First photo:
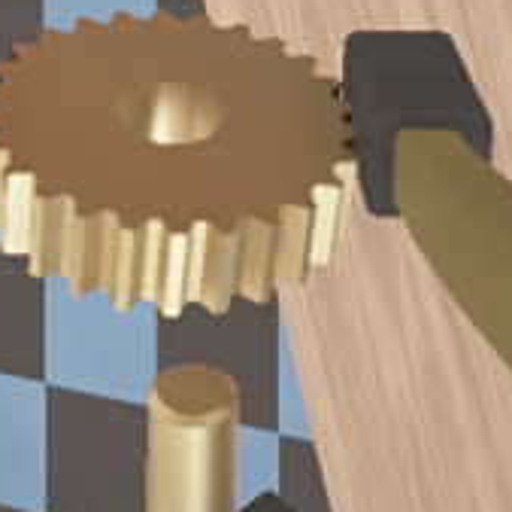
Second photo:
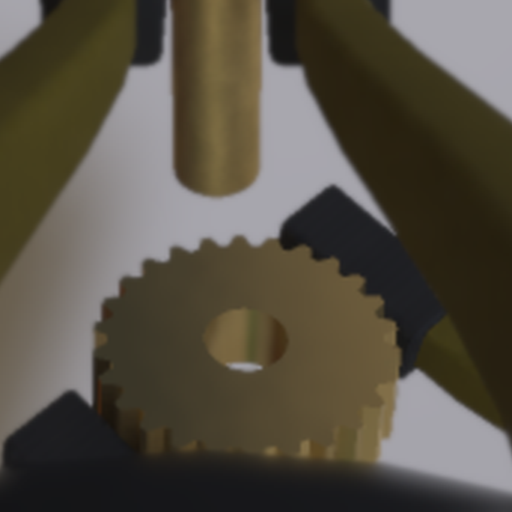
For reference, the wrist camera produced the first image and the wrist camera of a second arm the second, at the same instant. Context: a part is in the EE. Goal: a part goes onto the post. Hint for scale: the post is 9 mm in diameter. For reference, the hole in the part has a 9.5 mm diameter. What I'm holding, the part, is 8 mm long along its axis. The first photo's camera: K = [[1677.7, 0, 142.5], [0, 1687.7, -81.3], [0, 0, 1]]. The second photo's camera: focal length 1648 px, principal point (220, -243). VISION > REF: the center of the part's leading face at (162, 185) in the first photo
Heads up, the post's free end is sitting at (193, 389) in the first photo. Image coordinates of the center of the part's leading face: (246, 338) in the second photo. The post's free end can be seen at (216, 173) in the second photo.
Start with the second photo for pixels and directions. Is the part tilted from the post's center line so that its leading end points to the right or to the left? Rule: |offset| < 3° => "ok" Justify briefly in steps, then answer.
Leading end at (246, 338)
10 mm back along its center line: (243, 405)
If it were straight, that would be at (245, 401)
The difference has a component of 2.5 px to the left
At about 8.71 px/mm, that's 2.5 / 8.71 = 0.3 mm
Its tail end leans asin(0.3 / 10) = 2° that way, so its leading end points to the right
Answer: ok
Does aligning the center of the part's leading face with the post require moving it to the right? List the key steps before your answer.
Leading end at (246, 338), post at (216, 173)
Gap along the axis ≈ 25.4 mm
Pushed straight on, it lands at (247, 164)
Its miss has a component of 31.3 px to the right
Scale that way ≈ 9.56 px/mm
Offset = 31.3 / 9.56 = 3.3 mm
Answer: no
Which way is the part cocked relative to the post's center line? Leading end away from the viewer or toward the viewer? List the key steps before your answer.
Leading end at (246, 338)
10 mm back along its center line: (243, 405)
If it were straight, that would be at (245, 401)
The difference has a component of 4.8 px toward the viewer
At about 7.09 px/mm, that's 4.8 / 7.09 = 0.7 mm
Its tail end leans asin(0.7 / 10) = 4° that way, so its leading end points away from the viewer
Answer: away
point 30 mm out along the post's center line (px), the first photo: (198, 135)
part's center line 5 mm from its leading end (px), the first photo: (166, 140)
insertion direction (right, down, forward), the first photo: [0.00, 0.89, 0.45]
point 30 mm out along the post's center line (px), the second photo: (216, 376)
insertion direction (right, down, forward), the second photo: [0.00, -0.88, -0.47]
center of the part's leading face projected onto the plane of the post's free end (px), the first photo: (161, 399)
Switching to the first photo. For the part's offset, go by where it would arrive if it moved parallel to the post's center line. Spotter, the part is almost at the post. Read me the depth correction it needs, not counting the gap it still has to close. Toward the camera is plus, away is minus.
-1.5 mm
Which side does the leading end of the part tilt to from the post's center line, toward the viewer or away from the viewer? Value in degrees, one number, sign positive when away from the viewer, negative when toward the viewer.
1
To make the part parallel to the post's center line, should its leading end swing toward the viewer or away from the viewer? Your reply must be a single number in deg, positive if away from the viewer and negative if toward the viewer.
-1
